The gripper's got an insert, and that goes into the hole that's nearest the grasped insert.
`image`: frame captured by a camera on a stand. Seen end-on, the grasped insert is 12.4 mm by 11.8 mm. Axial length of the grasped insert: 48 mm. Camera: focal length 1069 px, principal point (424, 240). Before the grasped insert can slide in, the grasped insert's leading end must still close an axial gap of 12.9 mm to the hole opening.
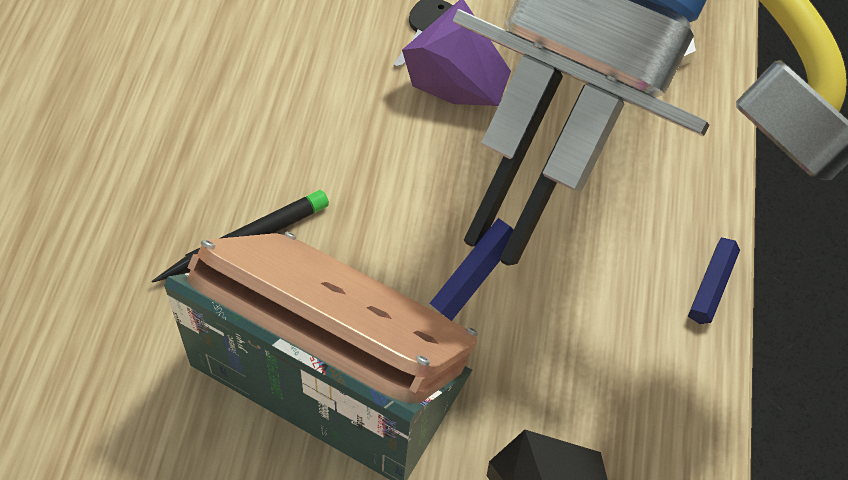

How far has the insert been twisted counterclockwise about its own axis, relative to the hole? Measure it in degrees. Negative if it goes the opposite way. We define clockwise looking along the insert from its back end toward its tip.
-6

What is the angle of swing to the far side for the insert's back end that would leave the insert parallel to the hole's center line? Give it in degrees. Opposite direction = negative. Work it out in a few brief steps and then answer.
If it were straight, the insert would be seen about 78° from end-on
It's seen about 89° from end-on
Its back end leans 89 - 78 = 11° to the far side, so its tip points to the near side
=> -11

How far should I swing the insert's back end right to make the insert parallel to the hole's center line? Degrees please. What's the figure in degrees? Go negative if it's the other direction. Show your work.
Tip at (440, 312)
30 mm back along its center line: (483, 258)
If it were straight, that would be at (469, 250)
The difference has a component of 15.9 px right
At about 2.31 px/mm, that's 15.9 / 2.31 = 6.9 mm
Its back end leans asin(6.9 / 30) = 13° that way, so its tip points left
=> -13

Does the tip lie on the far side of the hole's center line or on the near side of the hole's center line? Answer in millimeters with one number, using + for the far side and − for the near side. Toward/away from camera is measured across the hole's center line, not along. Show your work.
Tip at (440, 312), hole at (425, 337)
Gap along the axis ≈ 12.9 mm
Pushed straight in, it lands at (427, 338)
Its miss has a component of 0.1 px to the near side
Scale that way ≈ 0.54 px/mm
Offset = 0.1 / 0.54 = 0.2 mm
=> -0.2

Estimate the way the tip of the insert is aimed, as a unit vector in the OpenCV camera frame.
[-0.63, 0.78, -0.02]
